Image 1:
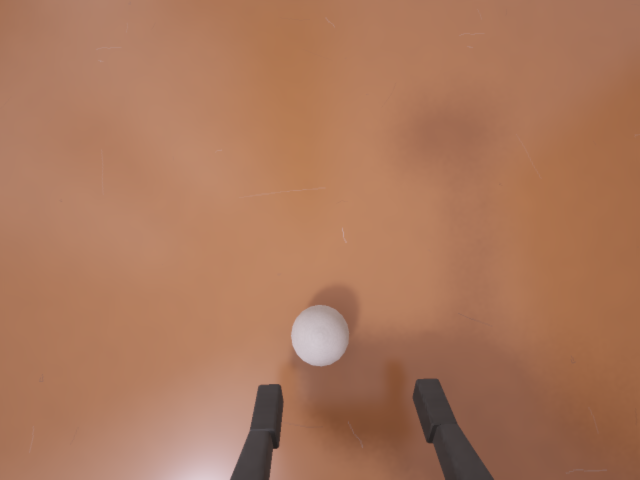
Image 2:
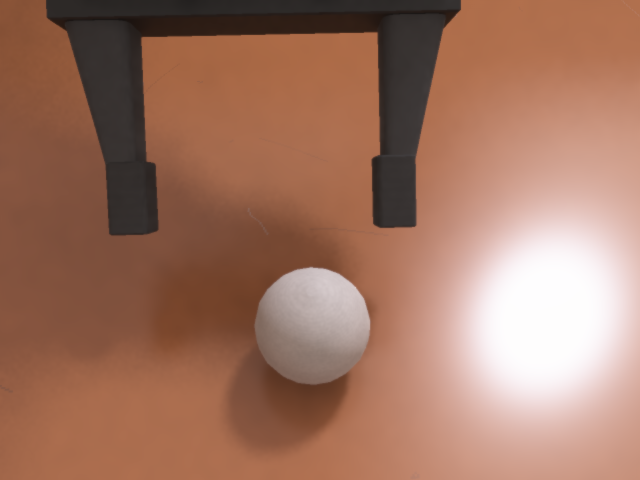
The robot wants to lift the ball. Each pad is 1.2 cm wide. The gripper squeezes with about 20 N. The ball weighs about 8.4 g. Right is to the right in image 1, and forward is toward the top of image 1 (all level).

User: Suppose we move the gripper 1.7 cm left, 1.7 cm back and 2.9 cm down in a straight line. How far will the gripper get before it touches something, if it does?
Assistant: About 2.8 cm
